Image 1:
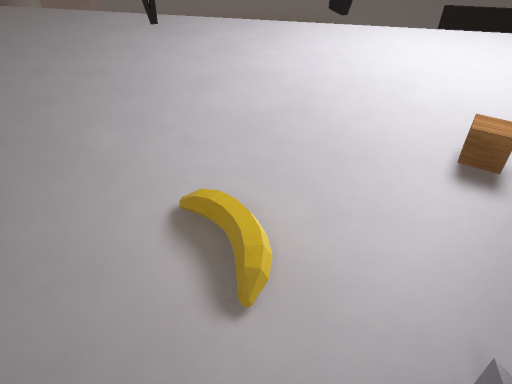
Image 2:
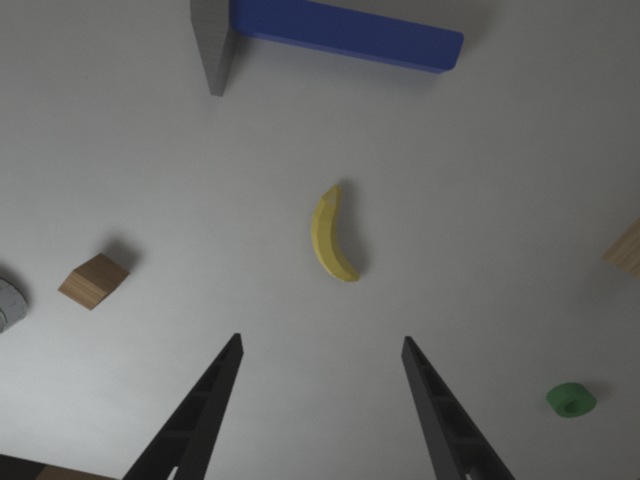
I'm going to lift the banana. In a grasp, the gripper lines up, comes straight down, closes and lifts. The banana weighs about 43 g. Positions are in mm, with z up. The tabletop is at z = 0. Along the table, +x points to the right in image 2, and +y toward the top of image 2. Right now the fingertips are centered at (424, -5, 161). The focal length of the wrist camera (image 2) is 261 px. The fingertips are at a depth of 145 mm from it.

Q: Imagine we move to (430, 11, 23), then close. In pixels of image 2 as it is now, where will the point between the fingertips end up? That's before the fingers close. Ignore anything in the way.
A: (329, 223)

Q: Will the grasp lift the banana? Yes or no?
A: No
